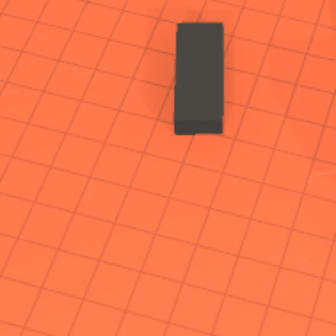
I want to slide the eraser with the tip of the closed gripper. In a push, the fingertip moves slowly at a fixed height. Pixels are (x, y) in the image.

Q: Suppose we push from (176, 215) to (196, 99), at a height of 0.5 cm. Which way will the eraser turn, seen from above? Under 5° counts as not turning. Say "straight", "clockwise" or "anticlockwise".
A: straight
